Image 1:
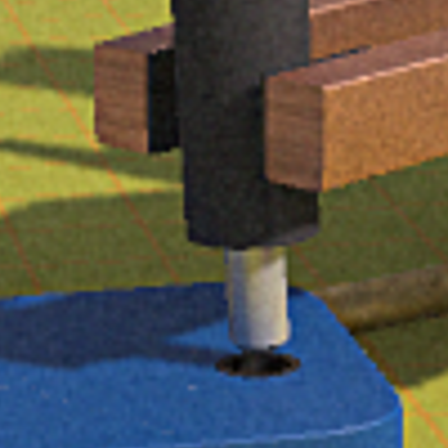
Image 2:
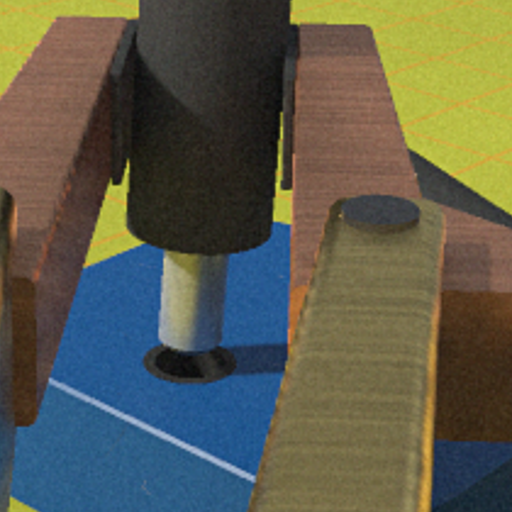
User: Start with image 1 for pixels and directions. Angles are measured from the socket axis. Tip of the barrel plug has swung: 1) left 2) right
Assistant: 2
